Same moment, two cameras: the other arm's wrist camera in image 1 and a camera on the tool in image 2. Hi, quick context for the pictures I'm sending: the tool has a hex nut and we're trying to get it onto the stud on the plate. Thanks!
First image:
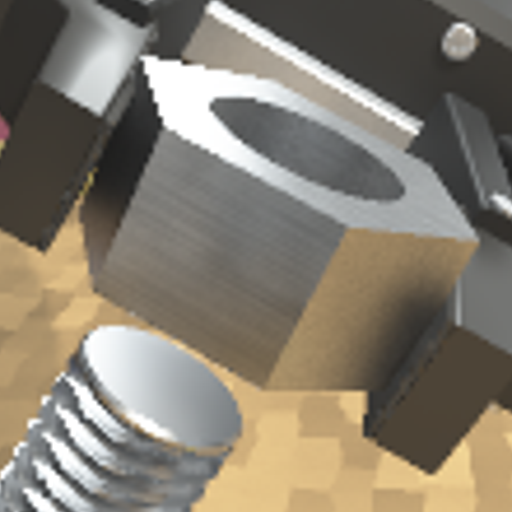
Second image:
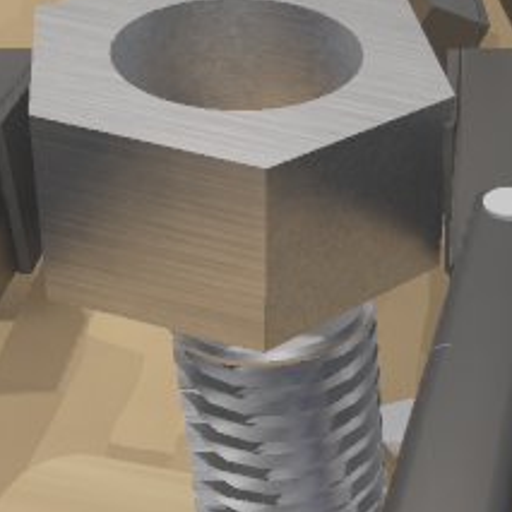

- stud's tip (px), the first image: [164, 382]
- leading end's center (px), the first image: [231, 300]
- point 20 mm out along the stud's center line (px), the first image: [247, 250]
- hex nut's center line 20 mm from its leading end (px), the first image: [305, 150]
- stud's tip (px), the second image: [272, 294]
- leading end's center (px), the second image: [239, 221]
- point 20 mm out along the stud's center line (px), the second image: [257, 138]
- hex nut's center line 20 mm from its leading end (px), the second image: [239, 53]
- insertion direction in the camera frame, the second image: [0.00, 0.88, 0.47]
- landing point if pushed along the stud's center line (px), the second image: [249, 314]
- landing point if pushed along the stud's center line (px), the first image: [182, 377]

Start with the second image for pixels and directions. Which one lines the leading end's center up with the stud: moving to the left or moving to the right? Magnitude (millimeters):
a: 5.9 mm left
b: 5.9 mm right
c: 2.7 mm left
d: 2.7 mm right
d

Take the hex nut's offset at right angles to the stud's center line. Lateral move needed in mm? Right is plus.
2.7 mm

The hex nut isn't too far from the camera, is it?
No, it isn't.

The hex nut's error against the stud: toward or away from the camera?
Toward

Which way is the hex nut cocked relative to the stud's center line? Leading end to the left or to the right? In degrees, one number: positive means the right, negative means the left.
-5

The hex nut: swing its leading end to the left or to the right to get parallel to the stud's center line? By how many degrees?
right, 5°

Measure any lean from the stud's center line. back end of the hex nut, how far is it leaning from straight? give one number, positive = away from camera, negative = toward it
-4°

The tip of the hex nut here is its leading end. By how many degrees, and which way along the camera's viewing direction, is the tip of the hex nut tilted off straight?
4° away from the camera
